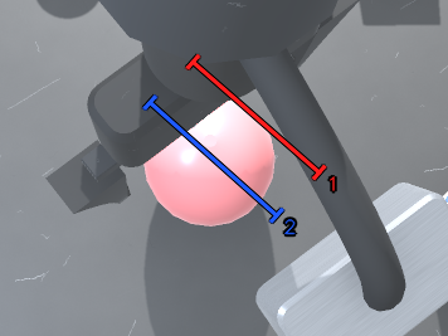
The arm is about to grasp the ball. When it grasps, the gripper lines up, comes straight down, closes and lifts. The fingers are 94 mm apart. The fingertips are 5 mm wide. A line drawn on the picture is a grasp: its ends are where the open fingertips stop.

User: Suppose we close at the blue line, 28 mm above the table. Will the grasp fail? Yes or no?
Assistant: No
